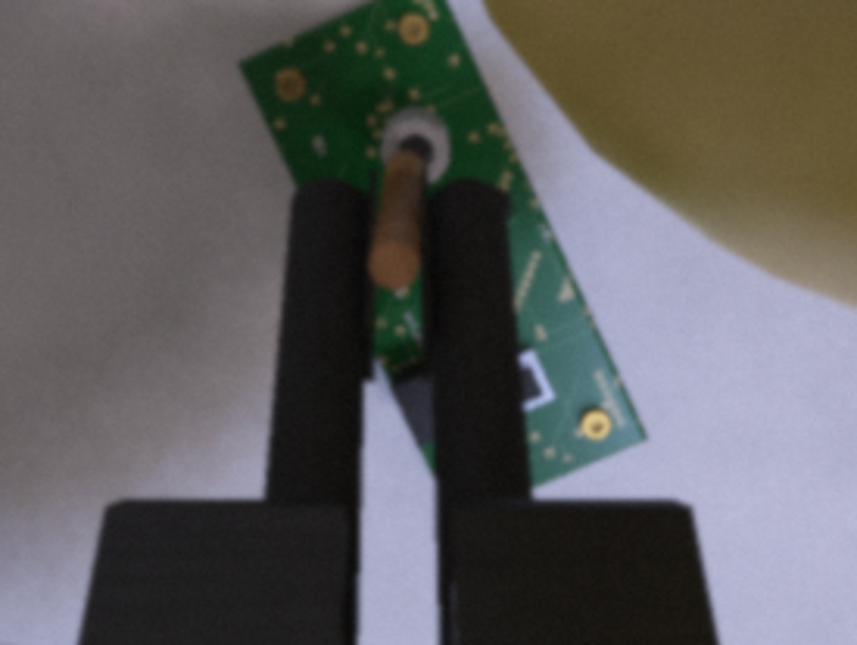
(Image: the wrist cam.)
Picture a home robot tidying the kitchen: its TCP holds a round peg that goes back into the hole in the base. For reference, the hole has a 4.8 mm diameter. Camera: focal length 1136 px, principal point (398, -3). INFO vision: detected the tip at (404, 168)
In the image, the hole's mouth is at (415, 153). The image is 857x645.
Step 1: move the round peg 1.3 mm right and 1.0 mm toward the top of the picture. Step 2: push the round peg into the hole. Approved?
Yes. It's already straight, so go ahead.
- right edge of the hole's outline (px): (434, 153)
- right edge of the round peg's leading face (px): (422, 168)
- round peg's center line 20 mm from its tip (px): (399, 214)
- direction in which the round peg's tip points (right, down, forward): [0.03, -0.09, 1.00]
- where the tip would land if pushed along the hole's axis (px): (404, 160)
